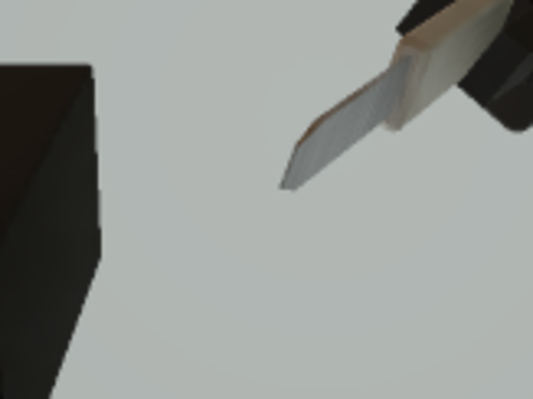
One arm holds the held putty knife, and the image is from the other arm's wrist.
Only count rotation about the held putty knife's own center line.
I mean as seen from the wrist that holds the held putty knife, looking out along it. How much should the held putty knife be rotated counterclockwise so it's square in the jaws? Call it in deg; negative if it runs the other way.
+15.4
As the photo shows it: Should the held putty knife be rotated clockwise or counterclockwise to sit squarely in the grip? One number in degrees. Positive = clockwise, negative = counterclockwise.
+15.4
